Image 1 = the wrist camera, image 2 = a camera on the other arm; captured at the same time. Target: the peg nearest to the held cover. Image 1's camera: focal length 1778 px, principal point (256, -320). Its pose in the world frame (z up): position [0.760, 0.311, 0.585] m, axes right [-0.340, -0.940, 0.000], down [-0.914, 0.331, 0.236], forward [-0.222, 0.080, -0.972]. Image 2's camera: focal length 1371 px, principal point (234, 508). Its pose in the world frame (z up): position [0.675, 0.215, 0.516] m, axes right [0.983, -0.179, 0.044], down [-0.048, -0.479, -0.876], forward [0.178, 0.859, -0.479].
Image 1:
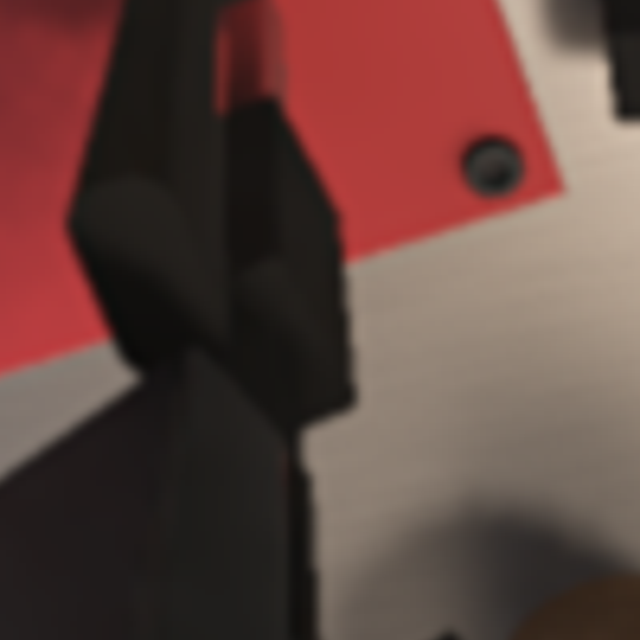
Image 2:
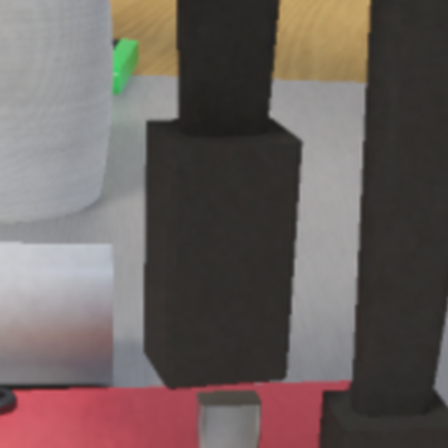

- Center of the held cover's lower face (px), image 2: (213, 366)
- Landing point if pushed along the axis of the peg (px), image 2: (212, 395)
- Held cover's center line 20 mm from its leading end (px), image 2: (222, 155)
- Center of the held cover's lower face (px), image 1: (252, 180)
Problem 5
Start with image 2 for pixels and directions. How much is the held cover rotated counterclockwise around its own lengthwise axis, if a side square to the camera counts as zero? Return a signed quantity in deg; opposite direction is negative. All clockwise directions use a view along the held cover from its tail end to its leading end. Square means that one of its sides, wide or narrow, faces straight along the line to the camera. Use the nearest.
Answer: 17
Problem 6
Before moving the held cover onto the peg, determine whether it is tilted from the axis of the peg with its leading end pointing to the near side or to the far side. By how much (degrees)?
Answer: 0 degrees
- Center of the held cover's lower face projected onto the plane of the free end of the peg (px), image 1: (252, 160)
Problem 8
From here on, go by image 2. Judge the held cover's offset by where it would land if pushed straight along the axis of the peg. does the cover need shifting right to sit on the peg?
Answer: yes
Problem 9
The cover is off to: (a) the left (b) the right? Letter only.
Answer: a
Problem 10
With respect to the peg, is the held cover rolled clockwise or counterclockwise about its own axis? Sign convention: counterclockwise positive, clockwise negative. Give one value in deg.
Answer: 7
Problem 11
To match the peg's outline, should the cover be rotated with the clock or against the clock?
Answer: with
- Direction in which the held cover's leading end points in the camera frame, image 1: [0.00, -0.24, 0.97]
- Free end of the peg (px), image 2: (229, 398)
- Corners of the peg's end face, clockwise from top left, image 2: (195, 391), (255, 389), (263, 405), (201, 407)
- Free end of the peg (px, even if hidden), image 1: (256, 140)
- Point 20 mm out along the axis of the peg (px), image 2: (238, 191)
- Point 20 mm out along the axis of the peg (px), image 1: (256, 291)
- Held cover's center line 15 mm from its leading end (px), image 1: (251, 295)
